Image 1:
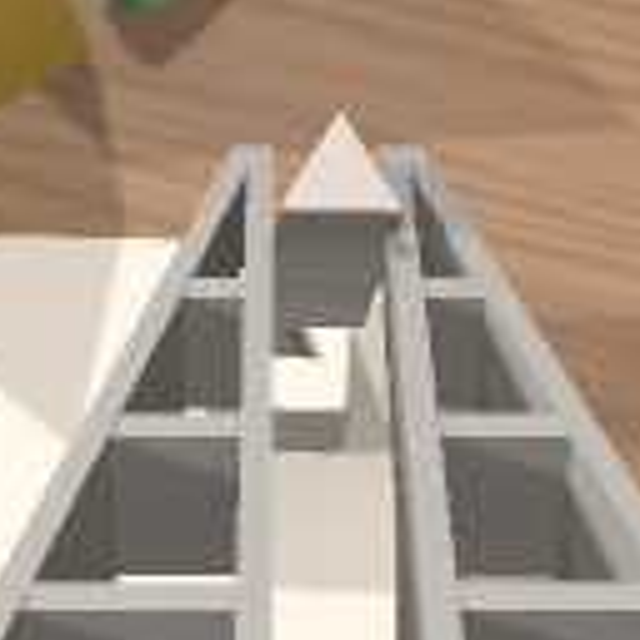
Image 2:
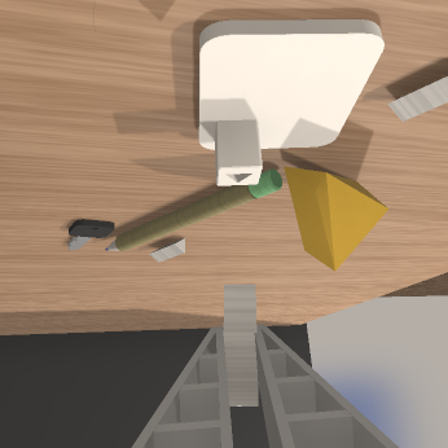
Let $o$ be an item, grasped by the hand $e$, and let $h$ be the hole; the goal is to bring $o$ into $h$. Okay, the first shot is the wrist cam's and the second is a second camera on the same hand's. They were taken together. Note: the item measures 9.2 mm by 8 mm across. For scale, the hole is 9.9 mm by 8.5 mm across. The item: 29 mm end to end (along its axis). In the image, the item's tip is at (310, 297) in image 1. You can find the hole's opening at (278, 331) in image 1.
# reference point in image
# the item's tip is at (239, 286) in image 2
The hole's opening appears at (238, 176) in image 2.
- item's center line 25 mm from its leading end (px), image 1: (336, 197)
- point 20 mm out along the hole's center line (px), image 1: (278, 269)
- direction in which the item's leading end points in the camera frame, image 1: [-0.06, 0.46, 0.89]
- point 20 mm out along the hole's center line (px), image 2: (243, 234)
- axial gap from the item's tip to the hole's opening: 37.3 mm
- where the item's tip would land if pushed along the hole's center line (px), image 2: (232, 167)
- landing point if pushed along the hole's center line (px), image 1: (304, 410)
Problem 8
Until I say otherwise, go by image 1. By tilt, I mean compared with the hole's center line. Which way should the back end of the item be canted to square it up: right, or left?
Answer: It should be canted left.
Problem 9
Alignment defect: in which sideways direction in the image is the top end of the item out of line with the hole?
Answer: Right
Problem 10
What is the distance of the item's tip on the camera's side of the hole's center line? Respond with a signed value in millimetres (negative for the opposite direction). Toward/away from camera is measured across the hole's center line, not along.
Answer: 8.4
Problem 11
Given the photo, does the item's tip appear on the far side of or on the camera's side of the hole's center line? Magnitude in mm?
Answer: camera's side, 8.4 mm
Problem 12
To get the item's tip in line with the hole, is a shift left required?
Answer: yes
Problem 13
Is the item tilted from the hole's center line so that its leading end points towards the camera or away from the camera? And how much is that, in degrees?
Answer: away, 1°
